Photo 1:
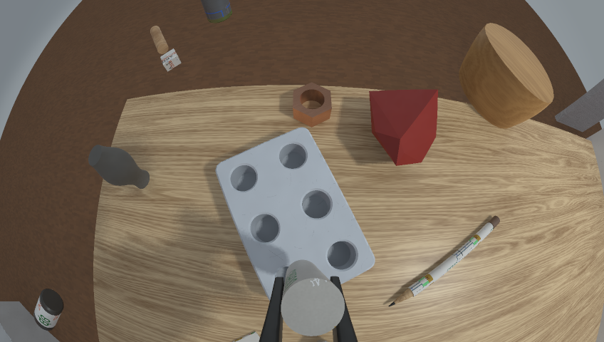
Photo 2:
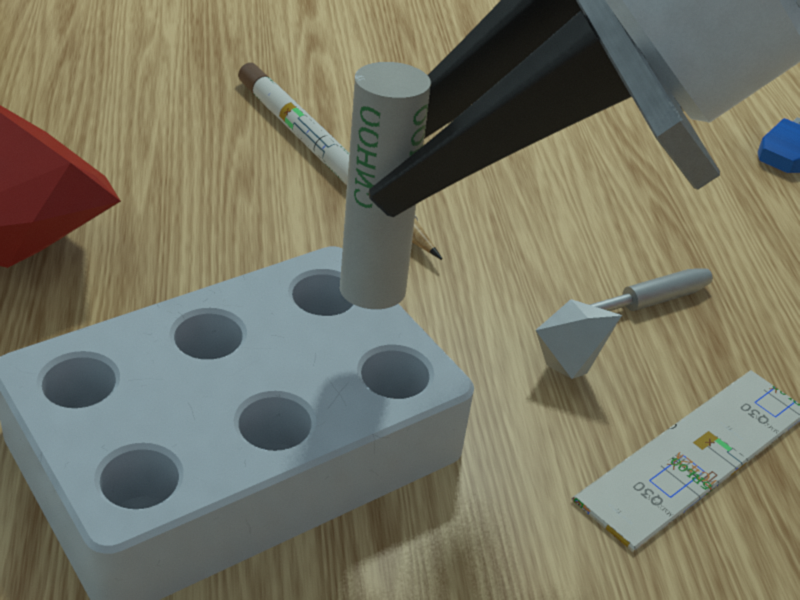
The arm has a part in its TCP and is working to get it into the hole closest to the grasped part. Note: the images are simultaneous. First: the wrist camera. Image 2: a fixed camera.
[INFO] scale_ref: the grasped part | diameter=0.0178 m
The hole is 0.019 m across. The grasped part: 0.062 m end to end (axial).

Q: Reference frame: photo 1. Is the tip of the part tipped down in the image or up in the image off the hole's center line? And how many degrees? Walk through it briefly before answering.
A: Tip at (302, 275)
50 mm back along its center line: (309, 298)
If it were straight, that would be at (302, 297)
The difference has a component of 0.5 px down in the image
At about 2.83 px/mm, that's 0.5 / 2.83 = 0.2 mm
Its back end leans asin(0.2 / 50) = 0° that way
Final answer: 0°

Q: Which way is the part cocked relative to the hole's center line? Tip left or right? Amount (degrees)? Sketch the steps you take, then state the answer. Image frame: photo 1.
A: Tip at (302, 275)
50 mm back along its center line: (309, 298)
If it were straight, that would be at (302, 297)
The difference has a component of 7.6 px right
At about 3.08 px/mm, that's 7.6 / 3.08 = 2.5 mm
Its back end leans asin(2.5 / 50) = 3° that way, so its tip points left
Final answer: Left, 3°

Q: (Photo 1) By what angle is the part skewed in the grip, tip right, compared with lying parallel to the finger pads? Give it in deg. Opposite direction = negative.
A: -3

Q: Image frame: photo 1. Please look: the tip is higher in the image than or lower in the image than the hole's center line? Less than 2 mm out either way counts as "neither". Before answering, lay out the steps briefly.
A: Tip at (302, 275), hole at (288, 280)
Gap along the axis ≈ 22.6 mm
Pushed straight in, it lands at (302, 270)
Its miss has a component of 10.4 px up in the image
Scale that way ≈ 1.5 px/mm
Offset = 10.4 / 1.5 = 6.9 mm
Final answer: Higher
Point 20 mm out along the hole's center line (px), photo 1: (286, 286)
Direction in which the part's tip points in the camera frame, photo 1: [-0.05, 0.30, 0.95]
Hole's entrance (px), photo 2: (395, 371)
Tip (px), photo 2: (373, 288)
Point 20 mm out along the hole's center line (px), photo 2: (402, 317)
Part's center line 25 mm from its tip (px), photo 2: (380, 210)
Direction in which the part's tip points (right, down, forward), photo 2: [-0.09, 0.79, 0.61]
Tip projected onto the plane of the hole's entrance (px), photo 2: (366, 350)

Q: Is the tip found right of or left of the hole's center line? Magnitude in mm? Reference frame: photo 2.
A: Left, 8.7 mm

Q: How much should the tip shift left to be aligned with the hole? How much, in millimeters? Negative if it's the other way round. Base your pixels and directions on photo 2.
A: -8.7
